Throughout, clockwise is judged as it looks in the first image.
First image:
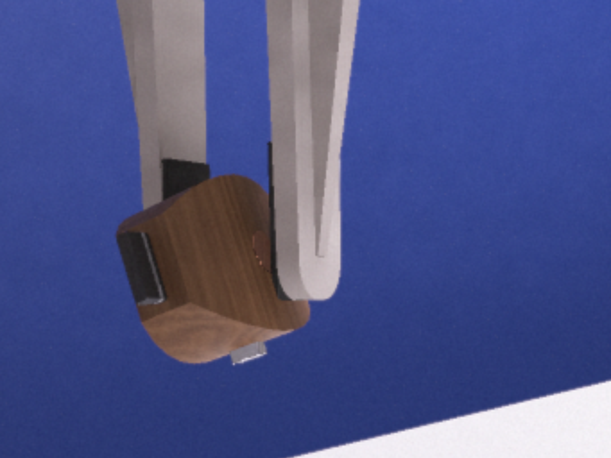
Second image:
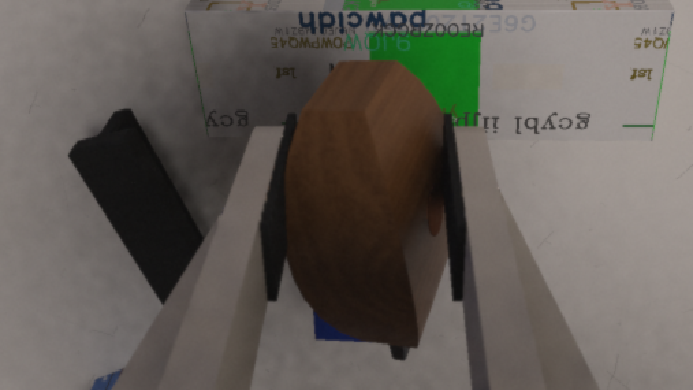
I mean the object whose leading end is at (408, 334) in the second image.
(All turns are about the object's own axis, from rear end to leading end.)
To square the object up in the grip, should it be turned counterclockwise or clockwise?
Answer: Clockwise
